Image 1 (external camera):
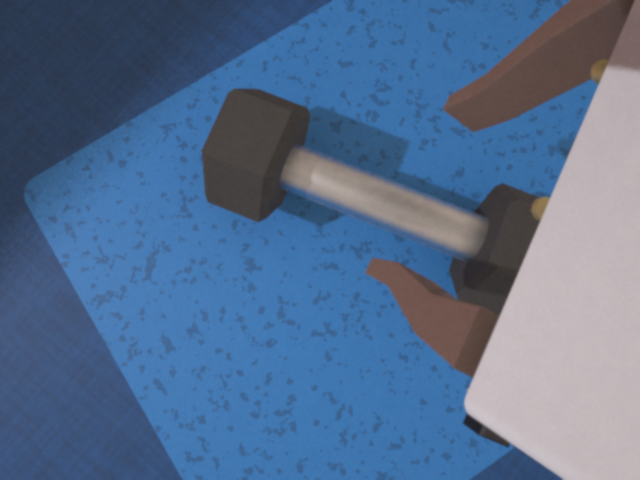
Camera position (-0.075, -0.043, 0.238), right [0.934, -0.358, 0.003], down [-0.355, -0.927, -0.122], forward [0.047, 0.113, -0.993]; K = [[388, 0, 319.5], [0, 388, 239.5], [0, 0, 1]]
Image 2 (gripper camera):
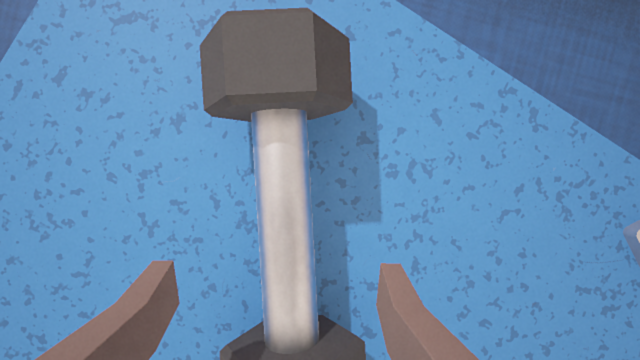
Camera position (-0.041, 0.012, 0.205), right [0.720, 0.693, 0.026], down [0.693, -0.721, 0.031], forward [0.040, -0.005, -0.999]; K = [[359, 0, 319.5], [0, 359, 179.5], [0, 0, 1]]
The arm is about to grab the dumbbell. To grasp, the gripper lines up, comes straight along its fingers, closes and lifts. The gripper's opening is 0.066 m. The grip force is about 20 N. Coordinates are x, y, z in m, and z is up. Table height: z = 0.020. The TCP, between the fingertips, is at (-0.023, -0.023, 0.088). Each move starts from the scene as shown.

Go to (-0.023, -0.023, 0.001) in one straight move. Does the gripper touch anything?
Yes

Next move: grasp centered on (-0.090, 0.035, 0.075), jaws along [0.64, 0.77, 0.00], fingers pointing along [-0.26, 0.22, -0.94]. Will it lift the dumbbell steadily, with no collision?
No.

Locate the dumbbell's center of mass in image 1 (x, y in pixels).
(381, 202)
